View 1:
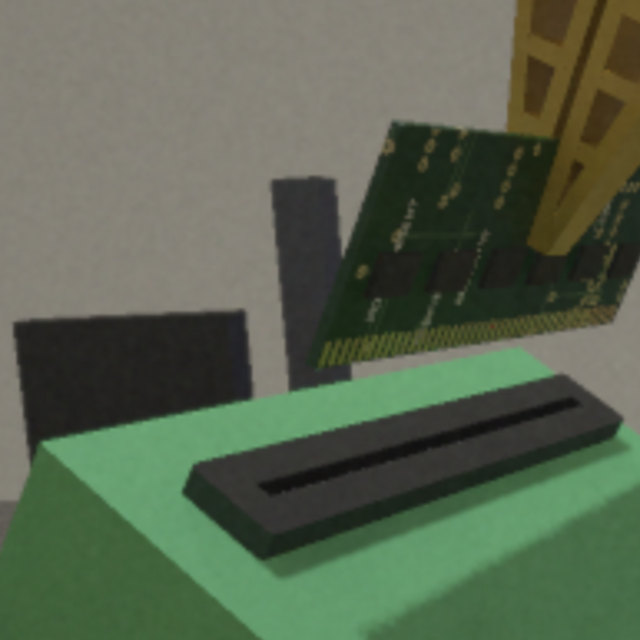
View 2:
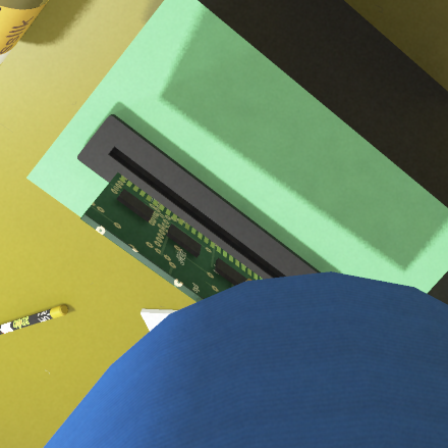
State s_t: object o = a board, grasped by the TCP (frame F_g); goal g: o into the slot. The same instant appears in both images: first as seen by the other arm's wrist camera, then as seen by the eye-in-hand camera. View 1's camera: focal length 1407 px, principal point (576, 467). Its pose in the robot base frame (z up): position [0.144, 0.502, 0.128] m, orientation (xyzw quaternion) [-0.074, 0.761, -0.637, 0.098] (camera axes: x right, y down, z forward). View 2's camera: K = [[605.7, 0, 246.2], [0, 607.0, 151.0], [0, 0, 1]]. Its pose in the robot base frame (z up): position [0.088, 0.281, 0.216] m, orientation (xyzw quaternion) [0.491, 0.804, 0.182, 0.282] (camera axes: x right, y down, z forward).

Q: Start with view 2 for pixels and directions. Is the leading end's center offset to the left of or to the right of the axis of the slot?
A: Right
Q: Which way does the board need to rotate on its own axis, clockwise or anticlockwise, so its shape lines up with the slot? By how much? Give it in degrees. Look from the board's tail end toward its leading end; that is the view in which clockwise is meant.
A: Clockwise, 1.0°
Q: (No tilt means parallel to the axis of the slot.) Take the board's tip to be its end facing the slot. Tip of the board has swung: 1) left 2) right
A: 2
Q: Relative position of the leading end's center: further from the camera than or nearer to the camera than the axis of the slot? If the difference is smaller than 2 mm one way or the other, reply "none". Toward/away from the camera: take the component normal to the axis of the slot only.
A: Further
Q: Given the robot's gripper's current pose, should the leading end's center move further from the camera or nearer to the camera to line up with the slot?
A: Nearer
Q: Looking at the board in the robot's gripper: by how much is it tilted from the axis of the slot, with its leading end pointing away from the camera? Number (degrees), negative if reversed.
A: -2.0
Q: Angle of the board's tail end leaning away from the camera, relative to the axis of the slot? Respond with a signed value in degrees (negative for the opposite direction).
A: 2.0
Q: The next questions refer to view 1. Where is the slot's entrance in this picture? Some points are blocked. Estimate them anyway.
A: (448, 437)
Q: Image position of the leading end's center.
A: (485, 340)
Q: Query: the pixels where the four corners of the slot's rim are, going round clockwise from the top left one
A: (262, 482), (570, 396), (581, 405), (276, 494)
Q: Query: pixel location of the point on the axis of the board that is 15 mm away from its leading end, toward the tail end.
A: (522, 250)
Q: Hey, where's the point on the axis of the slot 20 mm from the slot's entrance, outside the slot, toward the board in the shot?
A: (501, 332)
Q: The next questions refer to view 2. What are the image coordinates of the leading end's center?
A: (252, 274)
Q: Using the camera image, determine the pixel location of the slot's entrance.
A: (234, 243)
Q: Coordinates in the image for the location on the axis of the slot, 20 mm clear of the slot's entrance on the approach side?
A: (240, 267)
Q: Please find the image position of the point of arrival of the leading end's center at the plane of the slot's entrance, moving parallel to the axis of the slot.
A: (245, 250)
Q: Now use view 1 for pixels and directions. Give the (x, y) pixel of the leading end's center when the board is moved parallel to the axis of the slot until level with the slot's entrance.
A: (435, 441)
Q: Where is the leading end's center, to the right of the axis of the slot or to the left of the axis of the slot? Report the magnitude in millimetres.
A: Left, 1.5 mm
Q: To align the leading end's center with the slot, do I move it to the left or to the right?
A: Right
